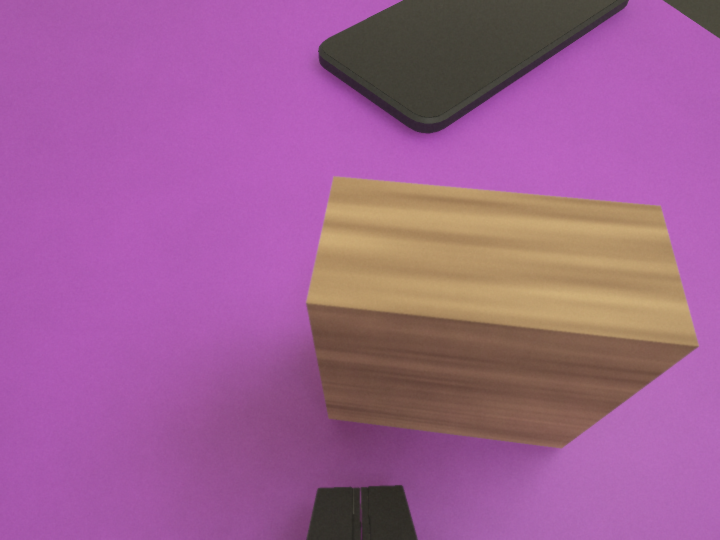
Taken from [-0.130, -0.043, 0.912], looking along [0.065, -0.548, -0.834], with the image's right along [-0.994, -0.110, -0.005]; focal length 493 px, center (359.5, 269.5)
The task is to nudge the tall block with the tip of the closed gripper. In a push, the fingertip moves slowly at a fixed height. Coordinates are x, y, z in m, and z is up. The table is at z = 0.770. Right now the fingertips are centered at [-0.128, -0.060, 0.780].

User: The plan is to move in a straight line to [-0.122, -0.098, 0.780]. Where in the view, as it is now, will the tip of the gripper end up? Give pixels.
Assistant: [355, 362]

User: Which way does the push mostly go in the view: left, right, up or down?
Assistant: up

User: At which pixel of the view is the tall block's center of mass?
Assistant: [464, 331]

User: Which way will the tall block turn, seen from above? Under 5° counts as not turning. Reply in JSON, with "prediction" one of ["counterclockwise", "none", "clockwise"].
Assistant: {"prediction": "clockwise"}
